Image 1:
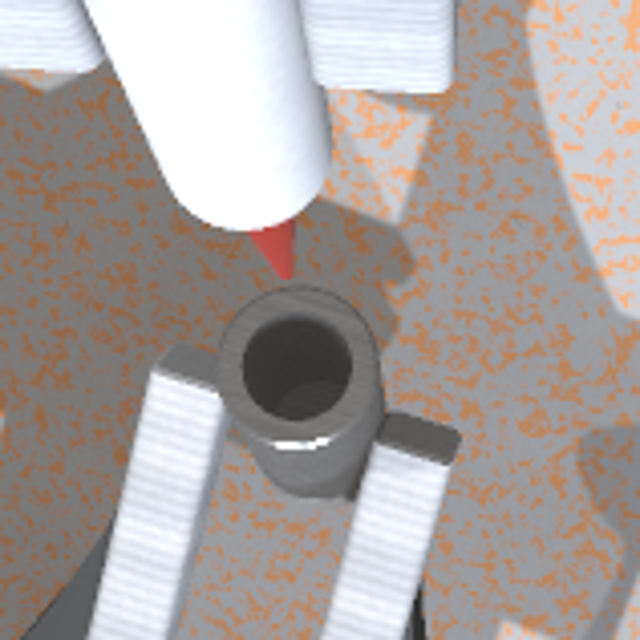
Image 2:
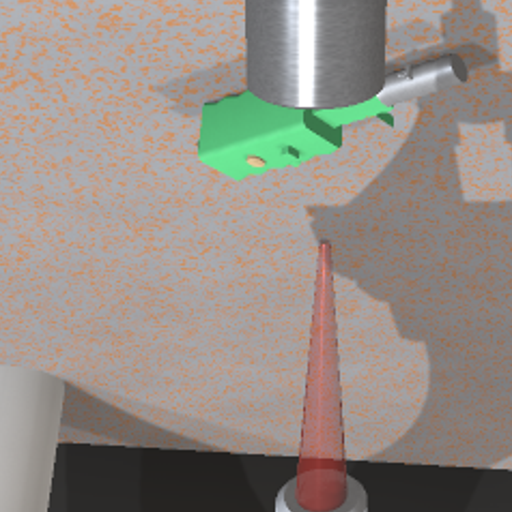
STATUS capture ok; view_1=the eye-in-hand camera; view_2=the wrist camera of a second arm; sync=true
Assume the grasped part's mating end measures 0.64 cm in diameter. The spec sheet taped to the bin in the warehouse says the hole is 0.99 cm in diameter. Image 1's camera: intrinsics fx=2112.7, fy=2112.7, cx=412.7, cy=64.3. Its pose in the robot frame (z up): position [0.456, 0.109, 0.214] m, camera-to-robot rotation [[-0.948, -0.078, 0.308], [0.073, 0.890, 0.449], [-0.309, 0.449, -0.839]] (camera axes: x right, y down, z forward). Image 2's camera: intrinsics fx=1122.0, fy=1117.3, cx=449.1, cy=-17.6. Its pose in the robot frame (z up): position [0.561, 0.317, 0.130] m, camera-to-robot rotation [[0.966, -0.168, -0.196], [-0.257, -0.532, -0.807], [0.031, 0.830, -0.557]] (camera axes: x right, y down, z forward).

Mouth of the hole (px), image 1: (297, 365)
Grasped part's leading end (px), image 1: (285, 272)
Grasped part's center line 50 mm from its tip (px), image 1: (224, 75)
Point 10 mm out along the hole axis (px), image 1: (289, 343)
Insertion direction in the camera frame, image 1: [0.01, 0.32, 0.95]
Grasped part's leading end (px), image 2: (324, 241)
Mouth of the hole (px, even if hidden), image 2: (315, 85)
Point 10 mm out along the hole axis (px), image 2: (315, 170)
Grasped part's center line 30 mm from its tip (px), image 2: (322, 462)
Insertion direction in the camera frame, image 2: [0.04, -0.96, -0.26]
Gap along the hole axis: 2.05 cm
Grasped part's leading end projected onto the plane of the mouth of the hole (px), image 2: (327, 74)
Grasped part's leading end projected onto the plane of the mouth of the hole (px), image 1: (302, 325)

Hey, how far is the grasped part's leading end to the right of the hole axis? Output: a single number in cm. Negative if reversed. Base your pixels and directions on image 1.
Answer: 0.04

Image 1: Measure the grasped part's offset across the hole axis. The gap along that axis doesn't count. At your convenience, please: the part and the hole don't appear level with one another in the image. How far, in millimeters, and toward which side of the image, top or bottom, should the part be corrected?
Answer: Toward the bottom, 3.7 mm
